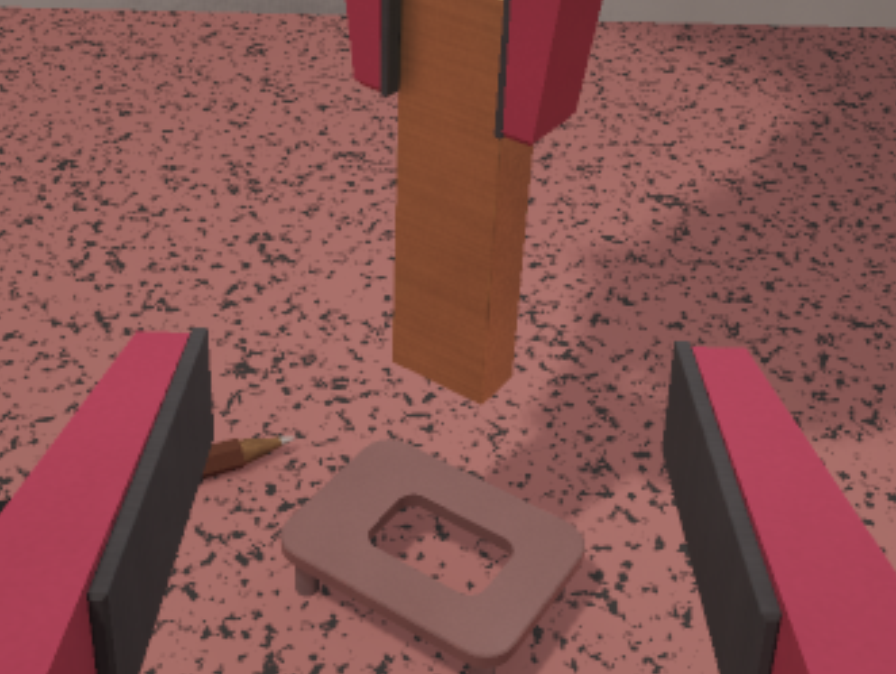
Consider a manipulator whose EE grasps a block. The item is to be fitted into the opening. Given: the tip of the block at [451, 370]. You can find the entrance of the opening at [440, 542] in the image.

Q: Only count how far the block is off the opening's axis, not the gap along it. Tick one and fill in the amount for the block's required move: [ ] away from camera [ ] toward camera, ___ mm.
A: Toward camera, 10 mm

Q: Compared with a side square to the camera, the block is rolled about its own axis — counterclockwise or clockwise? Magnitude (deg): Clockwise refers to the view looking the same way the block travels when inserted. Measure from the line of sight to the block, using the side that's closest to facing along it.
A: Clockwise, 33°

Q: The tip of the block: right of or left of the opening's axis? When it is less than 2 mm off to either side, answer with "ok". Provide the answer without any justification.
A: ok
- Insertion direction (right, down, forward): [-0.04, 0.84, 0.54]
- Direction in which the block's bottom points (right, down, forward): [-0.04, 0.84, 0.54]
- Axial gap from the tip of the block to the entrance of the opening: 35 mm
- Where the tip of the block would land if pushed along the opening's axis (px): [443, 506]
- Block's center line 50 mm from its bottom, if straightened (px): [465, 134]
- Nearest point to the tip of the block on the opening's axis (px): [448, 404]
